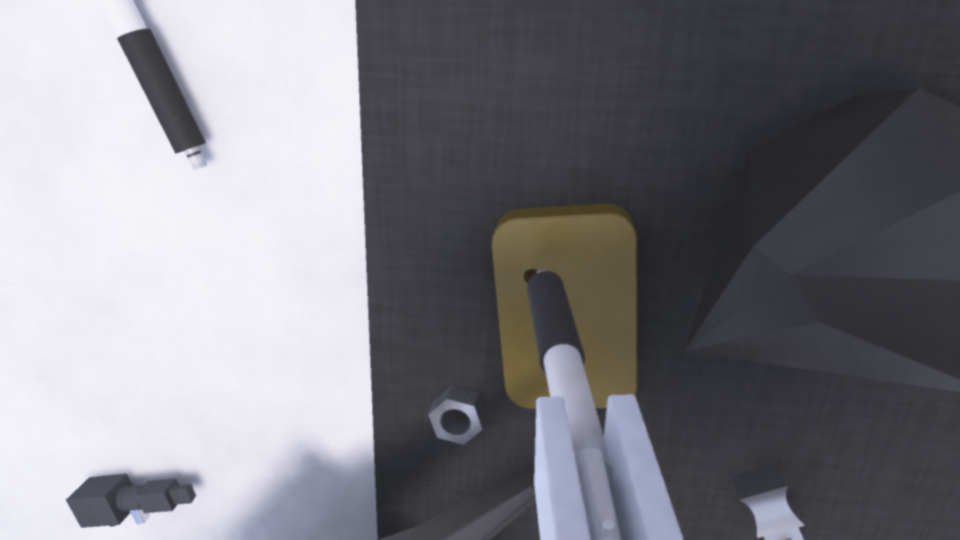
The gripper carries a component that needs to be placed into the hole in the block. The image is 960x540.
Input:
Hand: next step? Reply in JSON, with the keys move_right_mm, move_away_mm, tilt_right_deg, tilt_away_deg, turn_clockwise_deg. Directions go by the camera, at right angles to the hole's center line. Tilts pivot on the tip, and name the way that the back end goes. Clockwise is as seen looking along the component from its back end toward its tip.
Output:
{"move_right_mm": -2.9, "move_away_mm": 6.4, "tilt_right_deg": -8, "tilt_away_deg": -2, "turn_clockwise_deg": 0}
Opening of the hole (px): x=532, y=276
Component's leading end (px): x=542, y=276
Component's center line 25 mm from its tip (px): x=553, y=323
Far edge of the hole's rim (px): x=531, y=284
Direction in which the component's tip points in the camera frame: [-0.01, -0.41, 0.91]
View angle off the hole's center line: 23°
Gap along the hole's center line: 15 mm
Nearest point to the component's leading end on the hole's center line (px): x=529, y=297
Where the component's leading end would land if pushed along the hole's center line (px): x=544, y=257
